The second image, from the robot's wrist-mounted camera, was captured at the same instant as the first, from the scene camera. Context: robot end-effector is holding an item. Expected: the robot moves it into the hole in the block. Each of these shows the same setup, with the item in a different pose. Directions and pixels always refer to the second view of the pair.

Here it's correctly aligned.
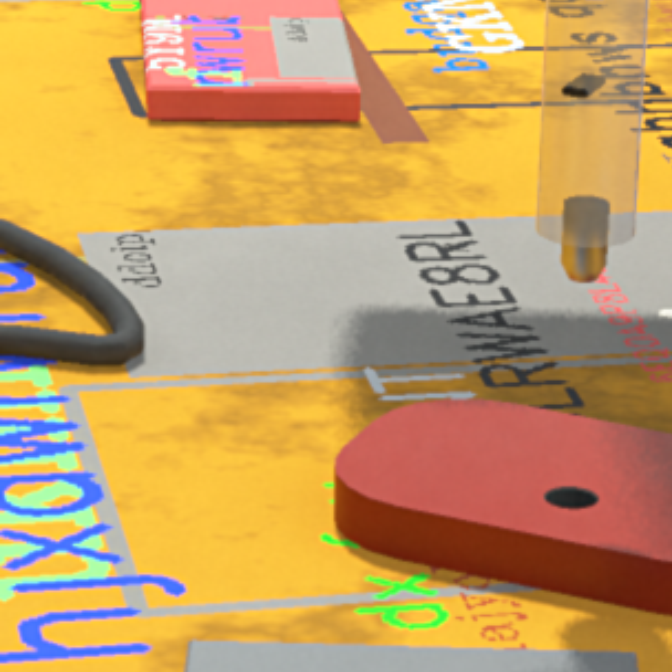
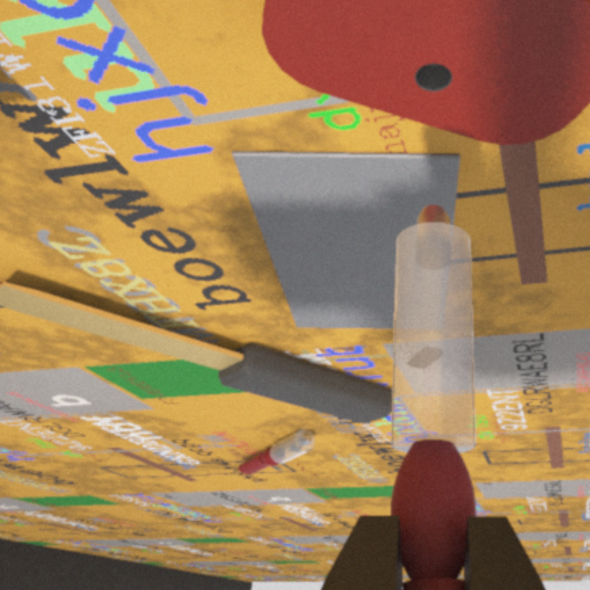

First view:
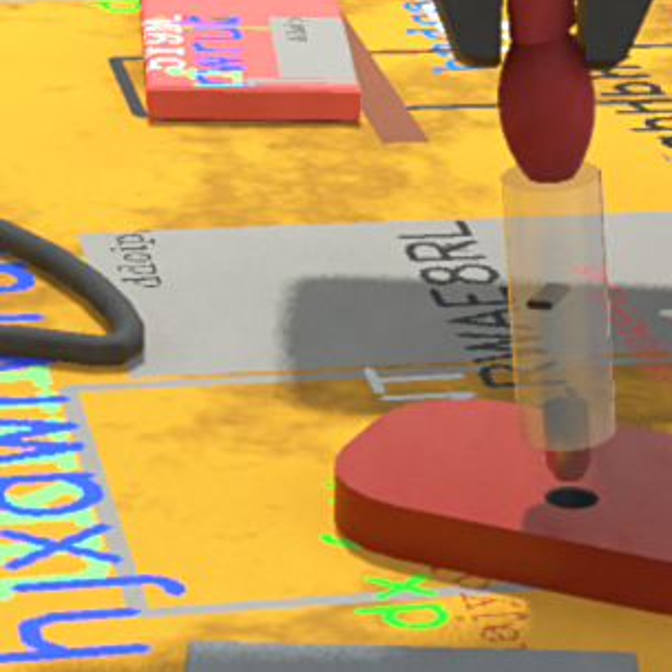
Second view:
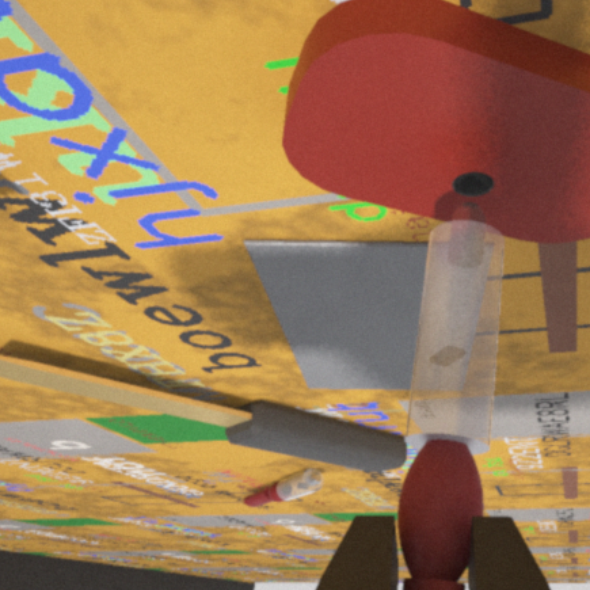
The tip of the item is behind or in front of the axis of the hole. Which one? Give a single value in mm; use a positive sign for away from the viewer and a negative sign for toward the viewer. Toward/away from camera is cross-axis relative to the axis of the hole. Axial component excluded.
1

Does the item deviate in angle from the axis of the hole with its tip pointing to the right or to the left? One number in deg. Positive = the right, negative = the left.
5.9

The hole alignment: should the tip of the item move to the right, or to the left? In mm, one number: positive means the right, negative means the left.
1
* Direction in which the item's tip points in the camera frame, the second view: [0.11, -0.91, 0.40]
